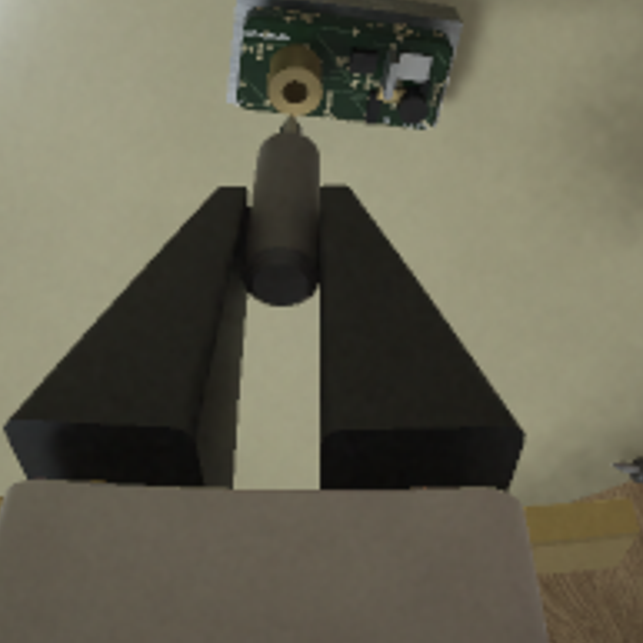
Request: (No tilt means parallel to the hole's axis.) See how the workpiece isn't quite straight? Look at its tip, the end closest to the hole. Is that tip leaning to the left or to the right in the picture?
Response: Right
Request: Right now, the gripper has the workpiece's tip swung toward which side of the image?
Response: Right
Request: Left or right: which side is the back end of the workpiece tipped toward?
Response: Left
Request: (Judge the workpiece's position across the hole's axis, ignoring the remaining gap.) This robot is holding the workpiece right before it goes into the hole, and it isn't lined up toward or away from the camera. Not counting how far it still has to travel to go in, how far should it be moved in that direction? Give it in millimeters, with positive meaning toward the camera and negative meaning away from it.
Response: +2.2 mm
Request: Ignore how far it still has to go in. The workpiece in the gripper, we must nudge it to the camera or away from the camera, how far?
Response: To the camera, 2.2 mm.
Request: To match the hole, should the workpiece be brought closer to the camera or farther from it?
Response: Closer
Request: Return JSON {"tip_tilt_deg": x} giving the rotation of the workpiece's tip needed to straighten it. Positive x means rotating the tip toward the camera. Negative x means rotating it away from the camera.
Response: {"tip_tilt_deg": 1.8}
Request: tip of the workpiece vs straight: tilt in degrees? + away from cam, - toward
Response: +1.8°
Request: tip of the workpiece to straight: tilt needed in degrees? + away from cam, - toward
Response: -1.8°
